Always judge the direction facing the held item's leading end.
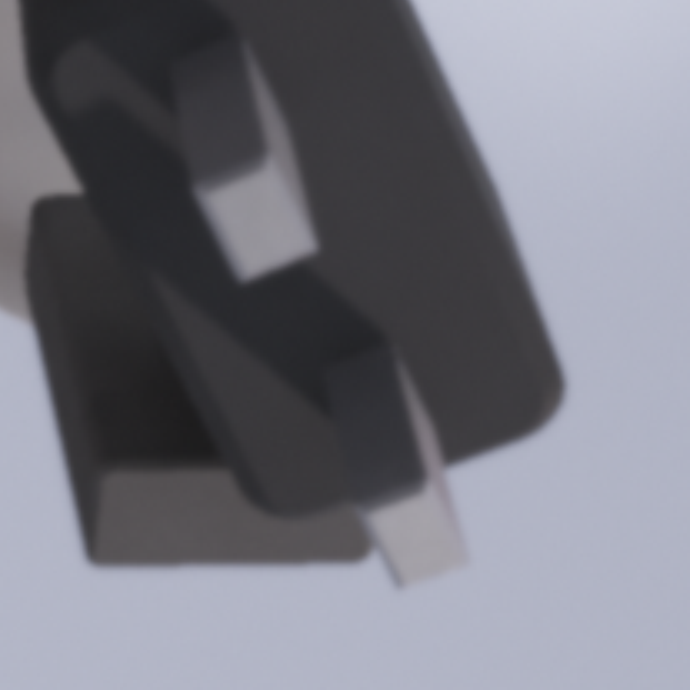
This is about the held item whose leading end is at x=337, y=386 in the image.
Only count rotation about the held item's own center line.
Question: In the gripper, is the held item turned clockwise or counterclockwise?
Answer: Counterclockwise
